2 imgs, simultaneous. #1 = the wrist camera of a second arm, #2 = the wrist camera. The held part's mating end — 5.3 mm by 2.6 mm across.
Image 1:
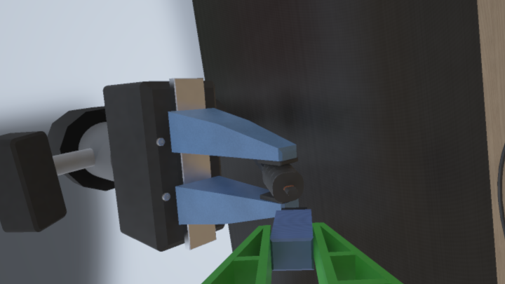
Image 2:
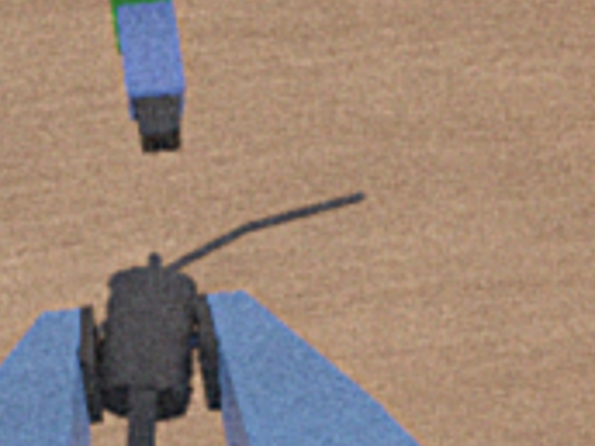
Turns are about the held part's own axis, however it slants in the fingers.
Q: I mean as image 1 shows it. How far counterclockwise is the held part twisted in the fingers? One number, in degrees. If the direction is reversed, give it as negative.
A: +2
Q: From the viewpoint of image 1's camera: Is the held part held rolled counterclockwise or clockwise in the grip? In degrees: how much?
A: 2° counterclockwise
